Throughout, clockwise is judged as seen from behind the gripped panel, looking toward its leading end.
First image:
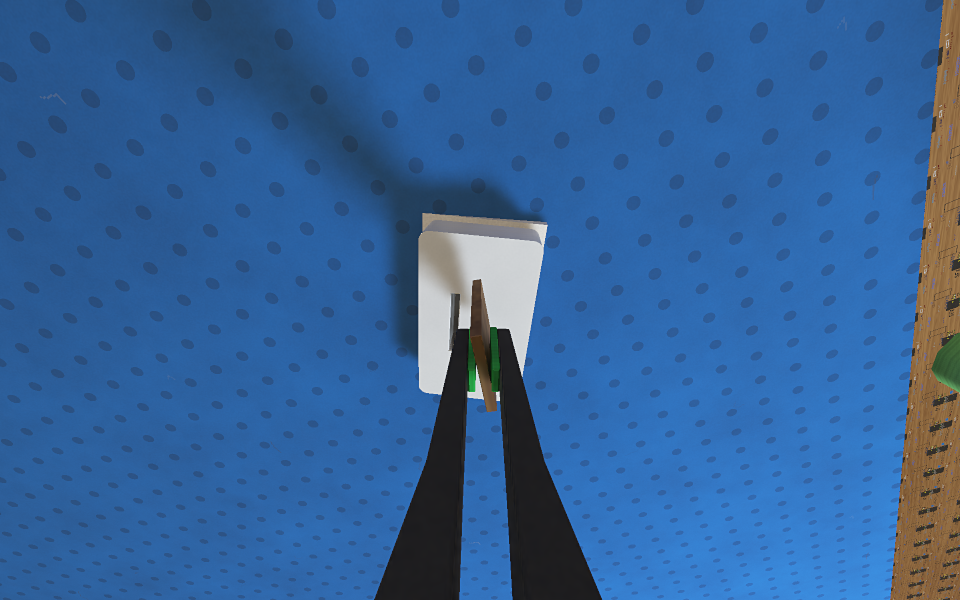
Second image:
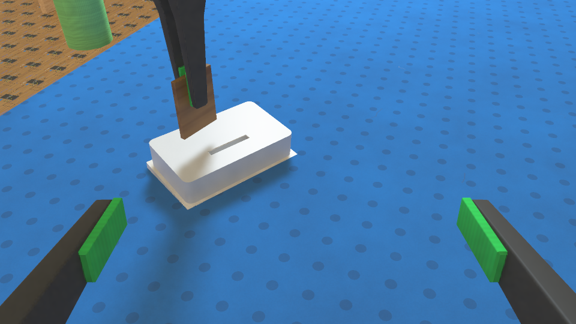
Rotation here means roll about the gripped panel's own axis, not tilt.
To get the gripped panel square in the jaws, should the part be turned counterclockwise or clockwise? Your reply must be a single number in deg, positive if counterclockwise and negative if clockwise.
-10
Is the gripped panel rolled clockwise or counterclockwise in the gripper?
counterclockwise
